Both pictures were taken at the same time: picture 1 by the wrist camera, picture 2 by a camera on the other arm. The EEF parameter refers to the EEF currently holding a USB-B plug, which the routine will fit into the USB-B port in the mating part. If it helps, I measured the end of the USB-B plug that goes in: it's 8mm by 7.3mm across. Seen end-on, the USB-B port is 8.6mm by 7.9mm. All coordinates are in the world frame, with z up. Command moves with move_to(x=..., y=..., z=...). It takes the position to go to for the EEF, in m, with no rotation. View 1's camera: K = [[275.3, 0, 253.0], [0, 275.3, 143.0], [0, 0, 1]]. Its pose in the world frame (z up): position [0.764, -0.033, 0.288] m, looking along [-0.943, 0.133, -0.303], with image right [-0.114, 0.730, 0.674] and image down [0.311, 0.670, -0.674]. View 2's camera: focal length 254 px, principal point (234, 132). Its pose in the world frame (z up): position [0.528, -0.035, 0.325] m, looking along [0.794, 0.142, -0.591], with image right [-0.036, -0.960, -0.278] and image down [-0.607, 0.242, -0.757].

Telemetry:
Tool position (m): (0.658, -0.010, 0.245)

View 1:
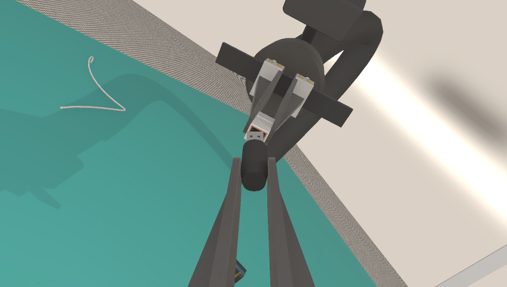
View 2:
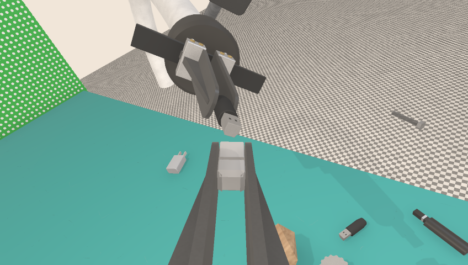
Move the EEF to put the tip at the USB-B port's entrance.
move_to(x=0.646, y=-0.009, z=0.242)
